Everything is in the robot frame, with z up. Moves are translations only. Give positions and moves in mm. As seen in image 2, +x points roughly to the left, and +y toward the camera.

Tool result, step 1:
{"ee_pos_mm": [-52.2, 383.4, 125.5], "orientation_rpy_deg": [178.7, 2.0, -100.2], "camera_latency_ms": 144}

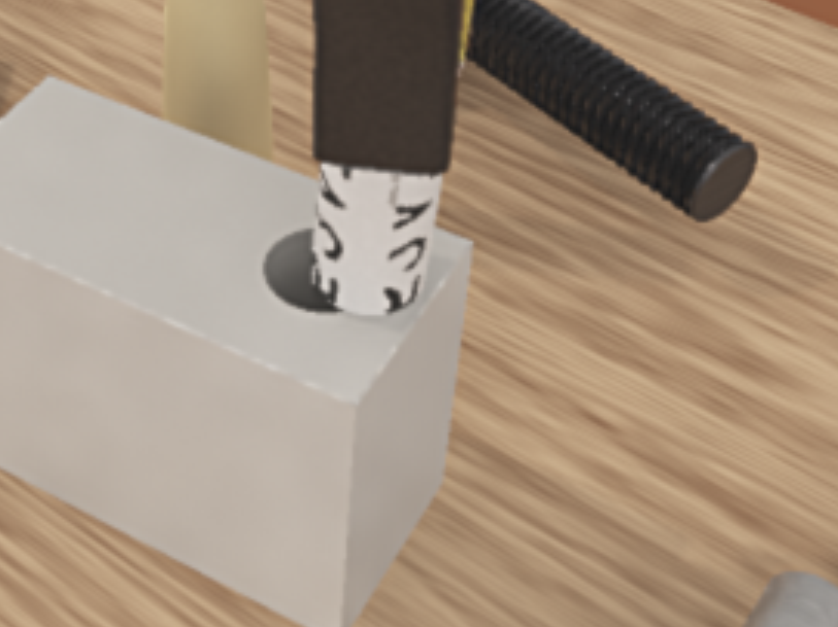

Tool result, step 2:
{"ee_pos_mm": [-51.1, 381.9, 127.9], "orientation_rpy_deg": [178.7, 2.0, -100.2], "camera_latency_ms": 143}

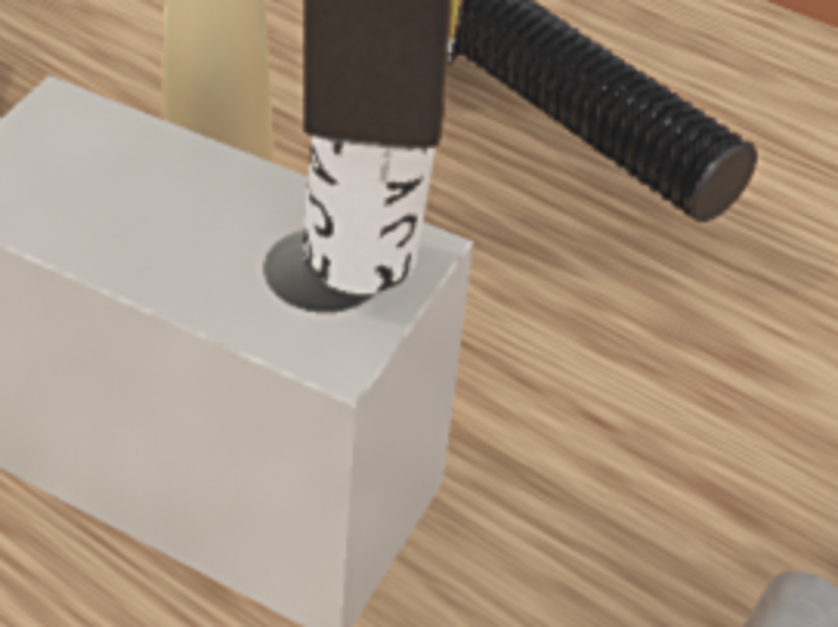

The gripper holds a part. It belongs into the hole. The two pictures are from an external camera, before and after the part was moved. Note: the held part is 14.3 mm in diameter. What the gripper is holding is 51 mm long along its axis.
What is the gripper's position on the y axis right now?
381.9
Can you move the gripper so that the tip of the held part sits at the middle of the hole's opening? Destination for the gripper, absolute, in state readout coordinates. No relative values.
[-46.7, 381.6, 124.3]
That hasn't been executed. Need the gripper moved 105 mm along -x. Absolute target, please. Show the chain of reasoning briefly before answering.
Now at [-51.1, 381.9, 127.9]
Move by [-105.0, 0.0, 0.0]
x: -51.1 - 105.0 = -156.1
y: 381.9 + 0.0 = 381.9
z: 127.9 + 0.0 = 127.9
So: [-156.1, 381.9, 127.9]
